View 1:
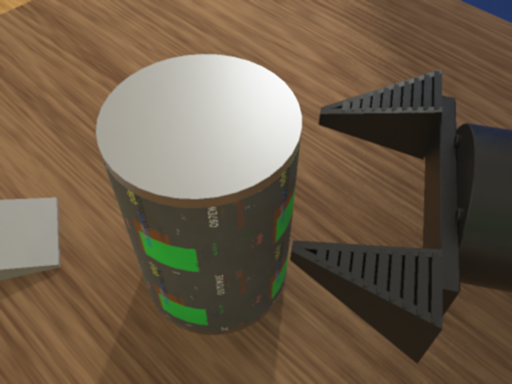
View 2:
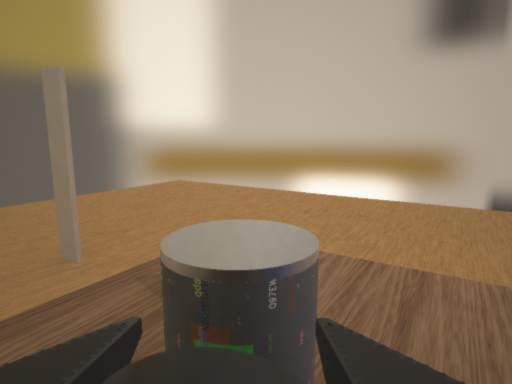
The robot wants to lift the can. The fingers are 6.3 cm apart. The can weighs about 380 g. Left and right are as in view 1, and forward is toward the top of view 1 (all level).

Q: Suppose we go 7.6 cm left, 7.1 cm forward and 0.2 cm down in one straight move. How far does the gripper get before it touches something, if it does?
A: About 1.8 cm
